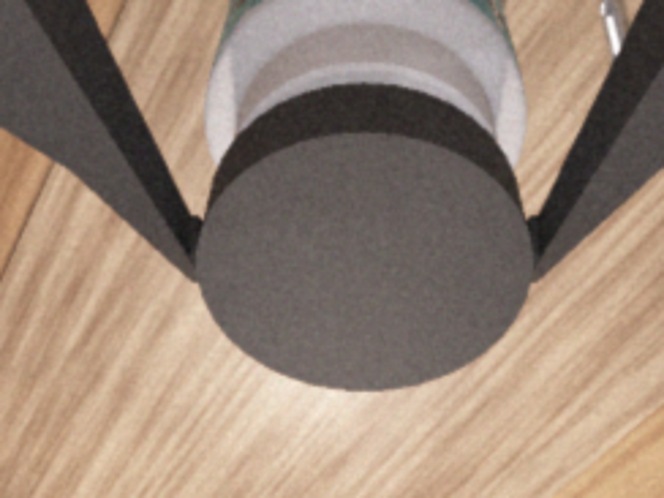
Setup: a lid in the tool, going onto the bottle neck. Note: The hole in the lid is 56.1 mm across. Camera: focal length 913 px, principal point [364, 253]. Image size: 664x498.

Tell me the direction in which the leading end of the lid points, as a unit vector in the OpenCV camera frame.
[0.00, -0.63, 0.78]
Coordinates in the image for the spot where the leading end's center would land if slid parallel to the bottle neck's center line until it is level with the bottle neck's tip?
[364, 191]
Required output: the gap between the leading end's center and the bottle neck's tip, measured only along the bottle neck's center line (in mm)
9.8 mm
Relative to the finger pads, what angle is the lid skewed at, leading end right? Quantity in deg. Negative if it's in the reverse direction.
0
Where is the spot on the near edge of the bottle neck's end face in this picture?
[365, 70]
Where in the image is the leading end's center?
[364, 220]
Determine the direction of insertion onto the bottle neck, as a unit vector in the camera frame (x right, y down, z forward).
[0.00, -0.63, 0.78]
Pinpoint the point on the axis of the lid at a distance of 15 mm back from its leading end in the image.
[364, 271]
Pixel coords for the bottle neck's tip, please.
[365, 190]
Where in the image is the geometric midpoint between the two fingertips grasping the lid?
[364, 266]
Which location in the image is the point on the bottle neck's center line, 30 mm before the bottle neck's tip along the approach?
[365, 289]
